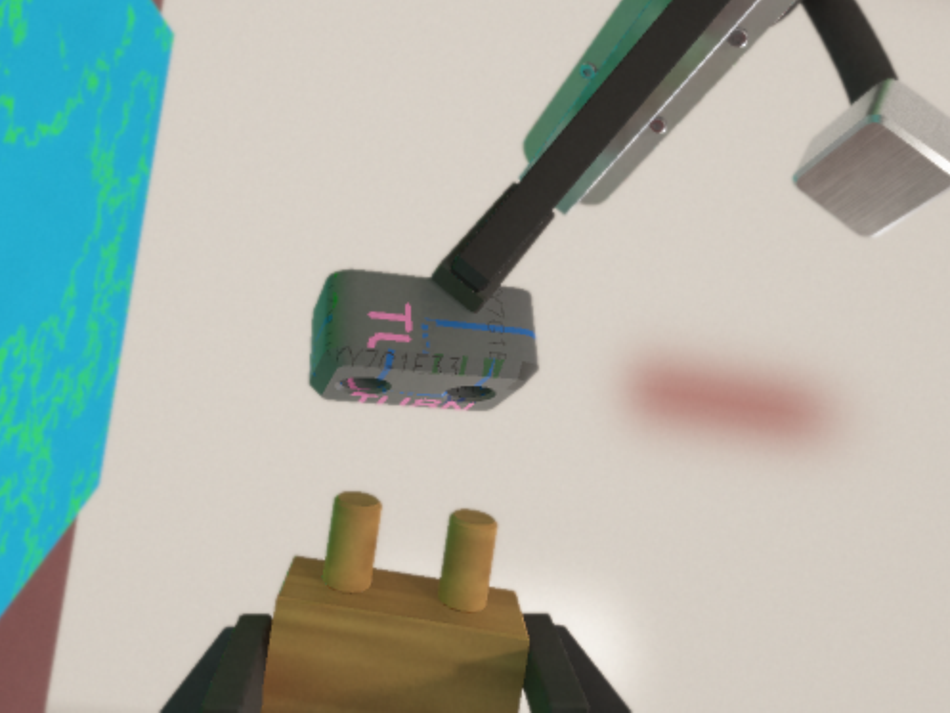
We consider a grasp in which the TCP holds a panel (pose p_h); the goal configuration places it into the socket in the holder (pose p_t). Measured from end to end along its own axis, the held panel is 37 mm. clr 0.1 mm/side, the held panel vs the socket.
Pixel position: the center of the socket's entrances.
[417, 390]

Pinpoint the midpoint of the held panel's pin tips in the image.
[416, 507]

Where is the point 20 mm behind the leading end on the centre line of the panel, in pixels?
[398, 627]

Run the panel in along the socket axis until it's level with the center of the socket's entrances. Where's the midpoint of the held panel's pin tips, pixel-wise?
[414, 393]

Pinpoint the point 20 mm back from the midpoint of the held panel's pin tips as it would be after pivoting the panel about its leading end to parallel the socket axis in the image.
[418, 644]

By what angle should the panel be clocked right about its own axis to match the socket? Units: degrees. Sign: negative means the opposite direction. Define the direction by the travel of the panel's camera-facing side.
15

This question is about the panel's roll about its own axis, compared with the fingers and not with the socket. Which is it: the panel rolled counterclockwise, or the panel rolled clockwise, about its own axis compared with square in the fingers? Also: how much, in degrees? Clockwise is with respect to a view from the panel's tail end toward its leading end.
2 degrees counterclockwise

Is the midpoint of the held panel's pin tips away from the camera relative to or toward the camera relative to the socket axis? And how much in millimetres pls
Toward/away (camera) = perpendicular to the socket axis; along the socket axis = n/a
1.9 mm away

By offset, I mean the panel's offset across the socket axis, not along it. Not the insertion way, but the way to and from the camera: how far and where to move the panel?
1.9 mm closer to the camera

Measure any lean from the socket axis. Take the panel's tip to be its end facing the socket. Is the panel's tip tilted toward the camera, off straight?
Yes.

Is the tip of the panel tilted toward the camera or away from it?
toward

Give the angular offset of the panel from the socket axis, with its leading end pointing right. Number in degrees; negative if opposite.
9
